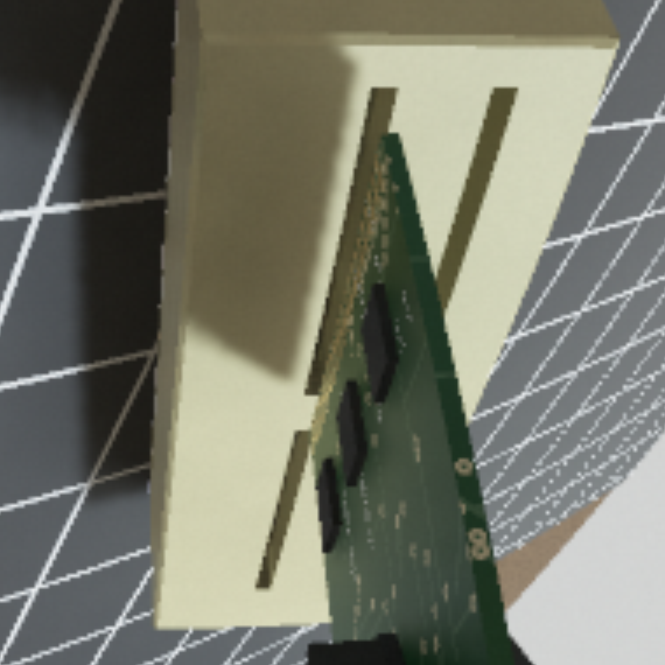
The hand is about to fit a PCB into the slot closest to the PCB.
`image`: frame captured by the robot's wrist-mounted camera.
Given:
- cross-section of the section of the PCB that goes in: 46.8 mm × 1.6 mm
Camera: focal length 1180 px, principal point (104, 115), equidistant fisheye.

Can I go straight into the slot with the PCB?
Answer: Yes. It's lined up and straight, so push it straight in.
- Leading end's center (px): (348, 305)
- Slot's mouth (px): (345, 264)
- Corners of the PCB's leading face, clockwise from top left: (379, 135), (398, 135), (323, 429), (309, 429)
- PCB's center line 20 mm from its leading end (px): (377, 482)
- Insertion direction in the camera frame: [0.00, -0.68, 0.73]
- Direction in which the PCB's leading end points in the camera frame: [0.00, -0.68, 0.73]

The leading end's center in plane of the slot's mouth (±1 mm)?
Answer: No
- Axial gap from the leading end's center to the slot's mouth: 5.1 mm
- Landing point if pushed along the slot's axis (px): (341, 264)
